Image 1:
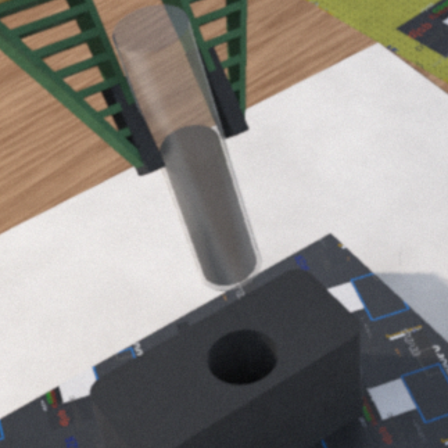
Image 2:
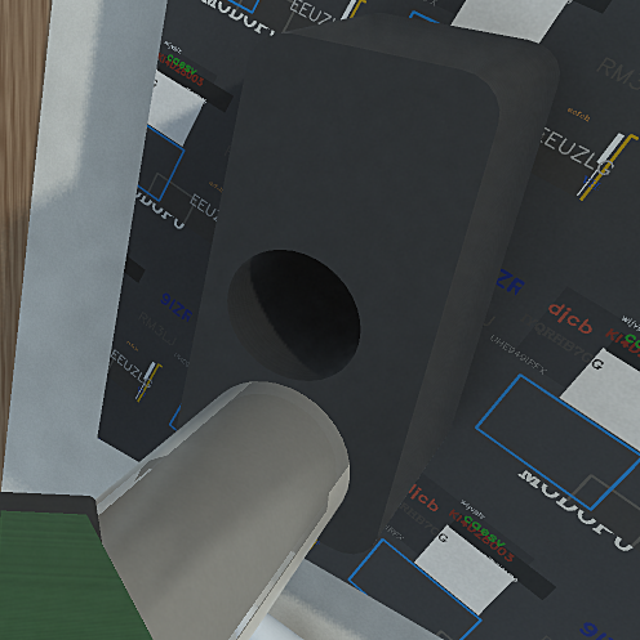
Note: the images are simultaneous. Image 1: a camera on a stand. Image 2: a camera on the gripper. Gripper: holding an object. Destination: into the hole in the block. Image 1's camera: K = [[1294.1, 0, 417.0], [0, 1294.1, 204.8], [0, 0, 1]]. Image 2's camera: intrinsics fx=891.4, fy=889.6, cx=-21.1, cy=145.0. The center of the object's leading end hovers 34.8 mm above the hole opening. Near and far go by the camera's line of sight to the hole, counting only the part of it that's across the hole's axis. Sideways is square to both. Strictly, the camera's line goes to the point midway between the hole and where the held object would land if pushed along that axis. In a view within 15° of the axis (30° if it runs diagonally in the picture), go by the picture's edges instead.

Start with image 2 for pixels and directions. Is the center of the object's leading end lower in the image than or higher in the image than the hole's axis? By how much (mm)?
15.7 mm lower

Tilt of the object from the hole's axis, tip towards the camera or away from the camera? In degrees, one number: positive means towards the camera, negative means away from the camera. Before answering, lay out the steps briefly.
Tip at (275, 451)
30 mm back along its center line: (204, 528)
If it were straight, that would be at (187, 540)
The difference has a component of 18.5 px towards the camera
At about 5.01 px/mm, that's 18.5 / 5.01 = 3.7 mm
Its tail end leans asin(3.7 / 30) = 7° that way, so its tip points away from the camera
=> -7
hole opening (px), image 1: (242, 356)
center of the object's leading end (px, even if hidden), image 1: (230, 268)
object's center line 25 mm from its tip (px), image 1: (215, 223)
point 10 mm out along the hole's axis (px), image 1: (240, 340)
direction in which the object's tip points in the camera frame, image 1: [0.12, 0.69, 0.71]
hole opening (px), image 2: (290, 315)
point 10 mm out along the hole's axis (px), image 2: (269, 331)
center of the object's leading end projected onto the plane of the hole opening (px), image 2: (349, 375)
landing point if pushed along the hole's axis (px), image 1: (239, 326)
